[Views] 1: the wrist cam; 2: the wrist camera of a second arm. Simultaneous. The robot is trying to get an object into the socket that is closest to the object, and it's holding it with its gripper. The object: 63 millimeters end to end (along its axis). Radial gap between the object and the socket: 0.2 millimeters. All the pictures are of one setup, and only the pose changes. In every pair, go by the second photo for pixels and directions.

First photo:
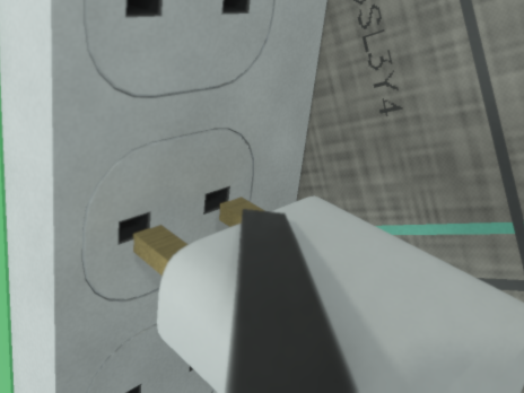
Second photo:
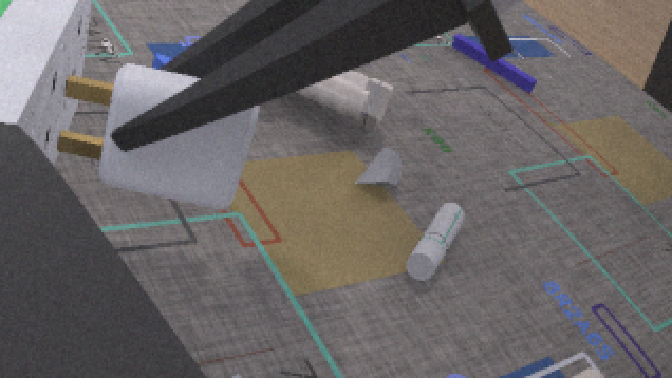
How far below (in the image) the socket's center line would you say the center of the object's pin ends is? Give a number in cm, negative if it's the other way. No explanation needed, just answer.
0.00
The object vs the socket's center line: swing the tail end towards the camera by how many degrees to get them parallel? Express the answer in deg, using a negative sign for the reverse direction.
0
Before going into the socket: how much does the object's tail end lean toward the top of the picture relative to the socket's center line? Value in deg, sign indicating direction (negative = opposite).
0
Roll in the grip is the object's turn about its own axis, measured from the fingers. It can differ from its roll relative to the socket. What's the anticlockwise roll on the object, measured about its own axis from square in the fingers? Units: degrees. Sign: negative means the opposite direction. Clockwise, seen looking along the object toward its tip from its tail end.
0
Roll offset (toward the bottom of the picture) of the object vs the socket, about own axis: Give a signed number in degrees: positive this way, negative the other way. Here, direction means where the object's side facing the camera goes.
0
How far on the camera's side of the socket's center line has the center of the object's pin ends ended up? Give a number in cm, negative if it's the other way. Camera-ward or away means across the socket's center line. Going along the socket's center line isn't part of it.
0.00
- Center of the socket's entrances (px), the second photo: (50, 111)
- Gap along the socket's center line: 0.40 cm

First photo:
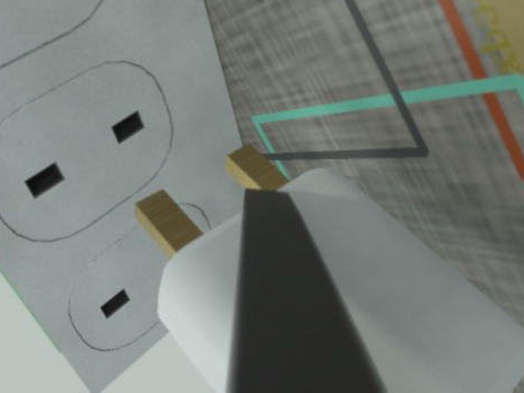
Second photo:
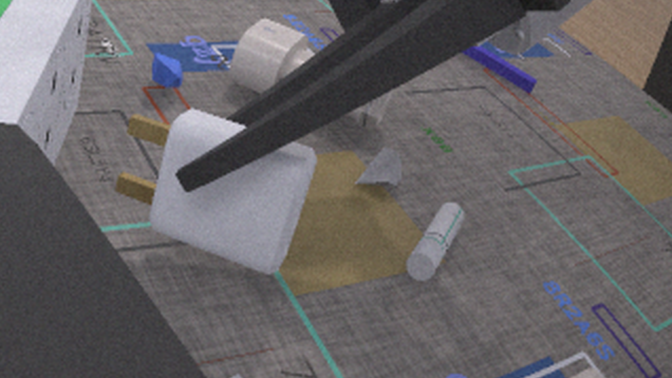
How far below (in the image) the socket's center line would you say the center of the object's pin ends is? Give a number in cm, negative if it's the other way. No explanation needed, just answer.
0.85
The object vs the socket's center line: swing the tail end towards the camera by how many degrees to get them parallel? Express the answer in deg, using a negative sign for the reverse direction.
-16
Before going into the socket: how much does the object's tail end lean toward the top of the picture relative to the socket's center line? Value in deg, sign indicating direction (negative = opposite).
-7
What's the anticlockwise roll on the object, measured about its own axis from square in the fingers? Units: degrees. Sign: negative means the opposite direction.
15
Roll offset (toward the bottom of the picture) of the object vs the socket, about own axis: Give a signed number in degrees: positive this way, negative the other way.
-10
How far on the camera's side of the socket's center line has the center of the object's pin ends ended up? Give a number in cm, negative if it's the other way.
-0.53
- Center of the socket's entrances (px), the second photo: (50, 111)
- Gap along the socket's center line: 2.71 cm

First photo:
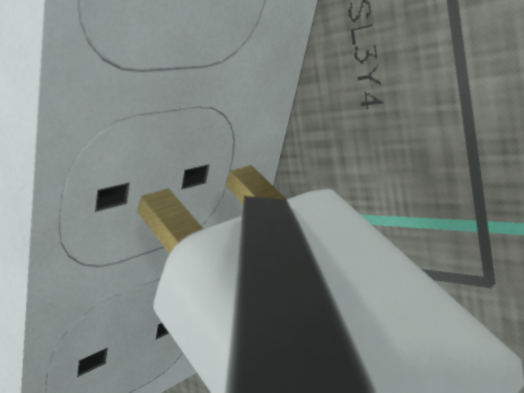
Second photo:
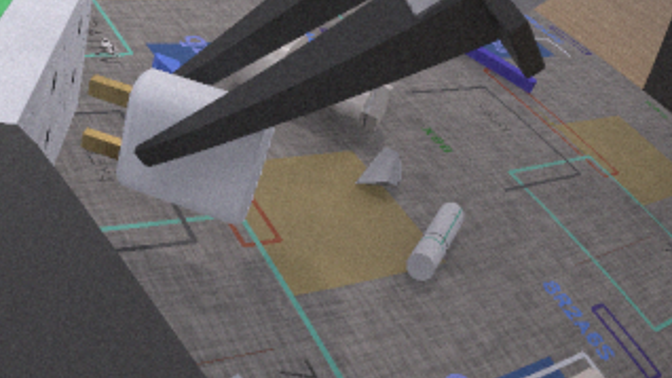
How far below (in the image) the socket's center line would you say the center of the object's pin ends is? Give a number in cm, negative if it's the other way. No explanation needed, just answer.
-0.24
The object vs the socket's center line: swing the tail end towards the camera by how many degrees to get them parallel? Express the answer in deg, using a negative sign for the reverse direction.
-10
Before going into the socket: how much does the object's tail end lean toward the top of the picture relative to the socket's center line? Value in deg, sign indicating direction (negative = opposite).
-6
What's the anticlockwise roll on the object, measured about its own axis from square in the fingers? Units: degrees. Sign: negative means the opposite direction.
0
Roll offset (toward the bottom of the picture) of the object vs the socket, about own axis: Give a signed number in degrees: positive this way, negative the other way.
2
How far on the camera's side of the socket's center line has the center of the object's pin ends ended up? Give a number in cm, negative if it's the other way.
-0.57
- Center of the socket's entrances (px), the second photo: (50, 111)
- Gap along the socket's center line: 1.15 cm

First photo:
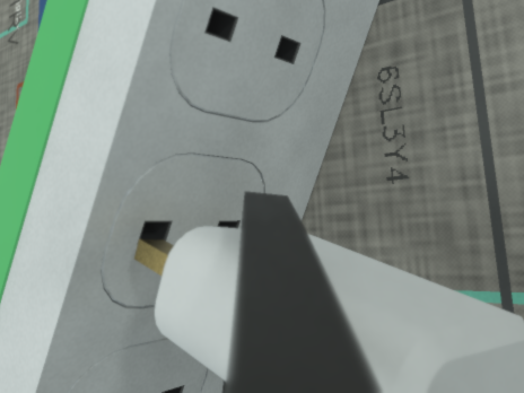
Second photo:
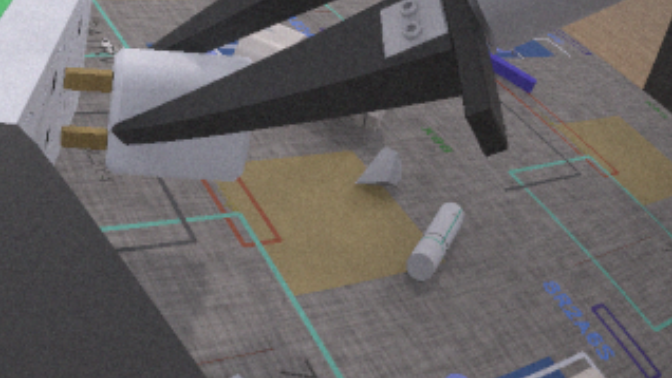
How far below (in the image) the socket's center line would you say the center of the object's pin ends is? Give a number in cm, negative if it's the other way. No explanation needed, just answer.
-0.19
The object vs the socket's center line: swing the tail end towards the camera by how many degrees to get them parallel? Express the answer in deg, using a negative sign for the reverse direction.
5
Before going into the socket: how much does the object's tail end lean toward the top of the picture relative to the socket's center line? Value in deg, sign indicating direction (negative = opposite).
8
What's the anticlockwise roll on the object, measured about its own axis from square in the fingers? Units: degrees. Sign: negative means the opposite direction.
-20
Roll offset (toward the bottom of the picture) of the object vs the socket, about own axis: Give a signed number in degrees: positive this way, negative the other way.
-3
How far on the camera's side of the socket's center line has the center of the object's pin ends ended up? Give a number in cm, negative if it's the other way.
0.39
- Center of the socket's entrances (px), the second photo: (50, 111)
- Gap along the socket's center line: 0.41 cm
